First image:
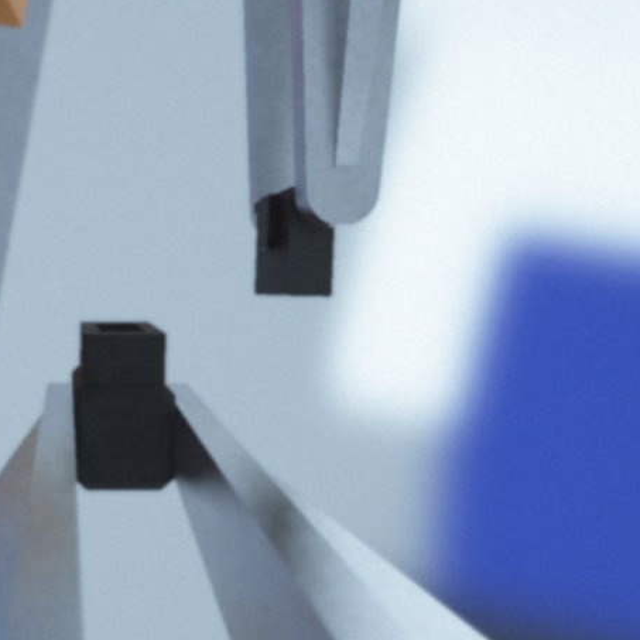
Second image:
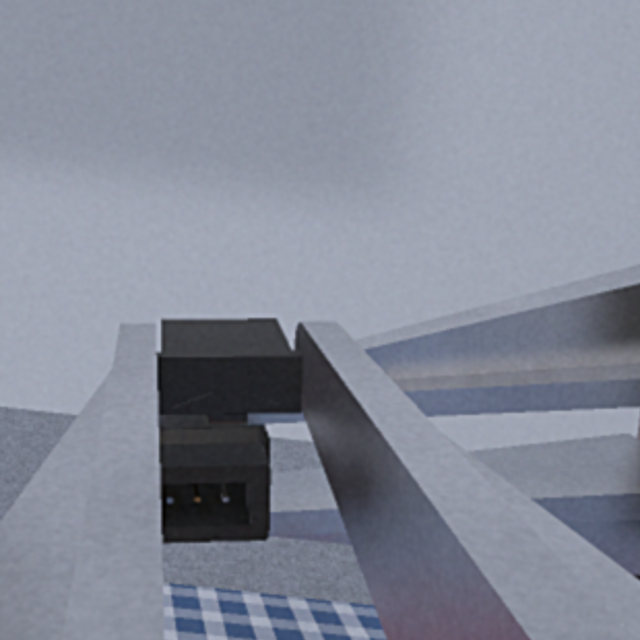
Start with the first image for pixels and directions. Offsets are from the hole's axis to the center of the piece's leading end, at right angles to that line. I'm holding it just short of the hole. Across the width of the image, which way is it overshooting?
To the right.
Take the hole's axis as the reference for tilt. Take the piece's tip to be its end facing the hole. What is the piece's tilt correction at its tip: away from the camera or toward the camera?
The tip needs 2.3° away from the camera.
